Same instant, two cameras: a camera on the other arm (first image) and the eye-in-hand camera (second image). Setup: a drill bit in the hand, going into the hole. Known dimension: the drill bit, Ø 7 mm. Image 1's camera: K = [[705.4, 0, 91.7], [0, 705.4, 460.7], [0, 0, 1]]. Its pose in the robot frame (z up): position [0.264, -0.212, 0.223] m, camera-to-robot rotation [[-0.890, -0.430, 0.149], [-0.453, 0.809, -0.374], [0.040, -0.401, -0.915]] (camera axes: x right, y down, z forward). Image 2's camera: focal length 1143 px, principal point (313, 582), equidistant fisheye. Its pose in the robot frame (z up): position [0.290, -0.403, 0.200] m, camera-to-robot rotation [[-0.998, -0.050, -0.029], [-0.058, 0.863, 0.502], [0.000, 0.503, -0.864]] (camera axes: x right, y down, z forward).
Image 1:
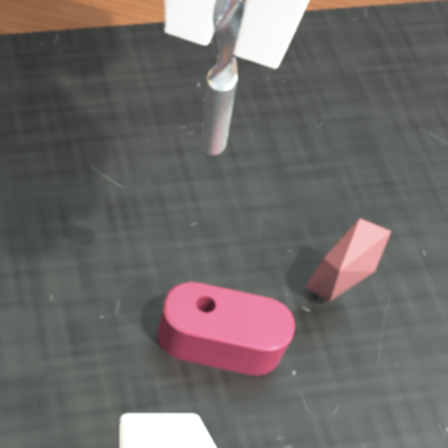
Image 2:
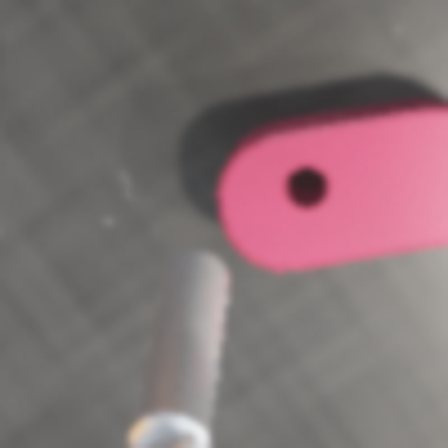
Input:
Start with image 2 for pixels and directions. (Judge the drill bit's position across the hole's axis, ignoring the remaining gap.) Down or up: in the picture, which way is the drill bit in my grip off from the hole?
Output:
up

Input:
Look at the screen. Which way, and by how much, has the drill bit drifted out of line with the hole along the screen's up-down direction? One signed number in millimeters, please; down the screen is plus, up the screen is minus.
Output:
-2.3 mm

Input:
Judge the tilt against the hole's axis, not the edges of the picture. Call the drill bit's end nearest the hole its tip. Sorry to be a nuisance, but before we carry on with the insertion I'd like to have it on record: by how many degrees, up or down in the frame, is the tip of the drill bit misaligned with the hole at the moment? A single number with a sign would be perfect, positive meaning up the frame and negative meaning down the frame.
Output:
+18°

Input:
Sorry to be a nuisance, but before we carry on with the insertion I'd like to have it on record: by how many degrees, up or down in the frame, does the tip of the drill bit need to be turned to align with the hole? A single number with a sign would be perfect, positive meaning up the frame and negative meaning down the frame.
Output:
-18°
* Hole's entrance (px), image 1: (206, 304)
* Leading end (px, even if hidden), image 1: (213, 144)
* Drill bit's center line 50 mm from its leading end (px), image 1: (232, 5)
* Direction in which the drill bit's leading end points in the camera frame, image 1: [0.09, 0.13, 0.99]
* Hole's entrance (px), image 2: (306, 187)
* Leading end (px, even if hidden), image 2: (195, 274)
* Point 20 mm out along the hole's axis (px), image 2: (306, 212)
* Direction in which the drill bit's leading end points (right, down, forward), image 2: [0.01, -0.74, 0.67]
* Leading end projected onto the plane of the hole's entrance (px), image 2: (234, 174)
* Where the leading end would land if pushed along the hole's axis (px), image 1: (178, 288)
